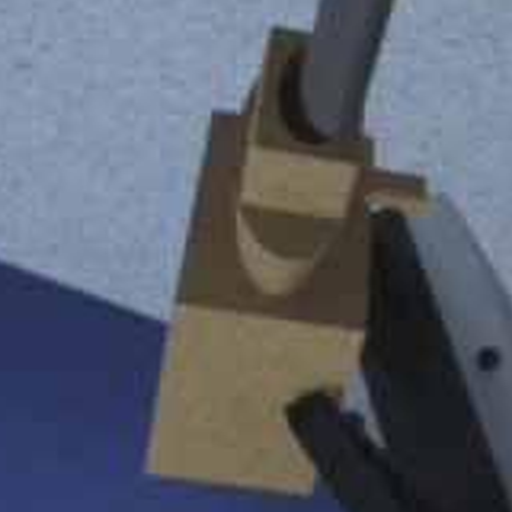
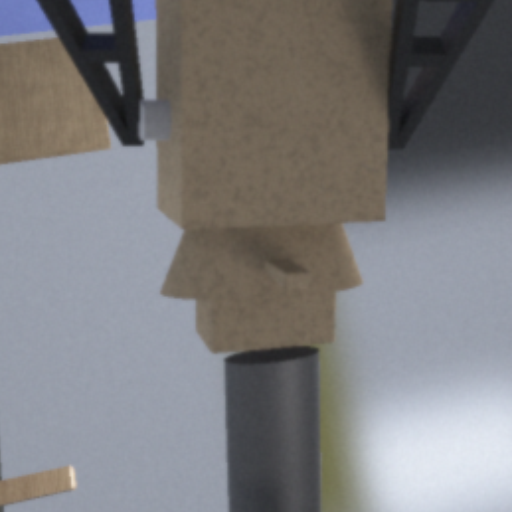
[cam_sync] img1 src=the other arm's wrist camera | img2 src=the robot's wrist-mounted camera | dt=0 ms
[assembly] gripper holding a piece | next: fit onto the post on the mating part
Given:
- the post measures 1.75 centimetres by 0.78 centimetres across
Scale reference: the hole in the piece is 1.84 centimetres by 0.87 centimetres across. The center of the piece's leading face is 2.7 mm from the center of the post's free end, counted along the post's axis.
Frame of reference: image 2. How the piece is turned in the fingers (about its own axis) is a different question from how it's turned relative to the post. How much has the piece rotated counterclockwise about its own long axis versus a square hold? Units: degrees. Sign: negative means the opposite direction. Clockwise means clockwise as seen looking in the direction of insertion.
+18

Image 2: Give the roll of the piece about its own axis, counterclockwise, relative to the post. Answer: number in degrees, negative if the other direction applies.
+1

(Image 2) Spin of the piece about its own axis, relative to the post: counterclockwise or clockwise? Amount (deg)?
1° counterclockwise

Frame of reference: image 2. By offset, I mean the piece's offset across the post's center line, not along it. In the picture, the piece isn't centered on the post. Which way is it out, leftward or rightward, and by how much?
Leftward, 1.3 mm

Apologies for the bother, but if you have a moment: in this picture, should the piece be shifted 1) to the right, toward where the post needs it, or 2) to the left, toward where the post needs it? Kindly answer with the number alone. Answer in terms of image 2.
1

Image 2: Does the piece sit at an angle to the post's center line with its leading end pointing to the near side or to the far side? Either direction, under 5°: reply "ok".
ok

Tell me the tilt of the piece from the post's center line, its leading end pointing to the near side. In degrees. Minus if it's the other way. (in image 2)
+1

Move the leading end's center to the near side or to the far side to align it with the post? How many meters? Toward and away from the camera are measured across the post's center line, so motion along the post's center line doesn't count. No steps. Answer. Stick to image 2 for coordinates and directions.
0.0017 m to the near side

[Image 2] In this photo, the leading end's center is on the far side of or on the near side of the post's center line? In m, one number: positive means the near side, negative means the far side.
-0.0017

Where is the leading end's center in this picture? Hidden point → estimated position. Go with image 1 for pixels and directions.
(313, 91)

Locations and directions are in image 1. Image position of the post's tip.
(334, 83)

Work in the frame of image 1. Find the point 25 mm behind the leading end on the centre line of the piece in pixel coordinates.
(280, 226)

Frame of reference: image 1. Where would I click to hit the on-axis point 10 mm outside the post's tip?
(318, 140)

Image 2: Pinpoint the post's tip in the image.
(272, 354)

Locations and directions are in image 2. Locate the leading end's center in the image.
(264, 337)

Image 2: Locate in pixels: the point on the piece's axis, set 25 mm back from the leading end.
(266, 197)

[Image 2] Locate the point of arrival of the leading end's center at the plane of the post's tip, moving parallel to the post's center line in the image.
(264, 351)

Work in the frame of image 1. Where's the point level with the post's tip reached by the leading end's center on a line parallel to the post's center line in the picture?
(317, 75)
